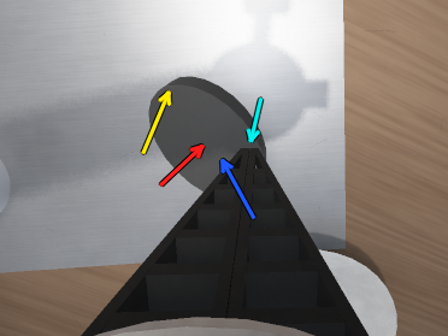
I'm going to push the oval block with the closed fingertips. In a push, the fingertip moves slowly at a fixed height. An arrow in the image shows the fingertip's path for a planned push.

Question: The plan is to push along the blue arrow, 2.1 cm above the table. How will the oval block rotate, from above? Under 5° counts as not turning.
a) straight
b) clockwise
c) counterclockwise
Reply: a

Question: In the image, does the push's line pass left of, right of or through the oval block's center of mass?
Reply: Through it

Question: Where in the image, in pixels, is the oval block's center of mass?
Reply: (212, 138)

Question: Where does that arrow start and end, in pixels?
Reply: From (253, 217) to (222, 160)
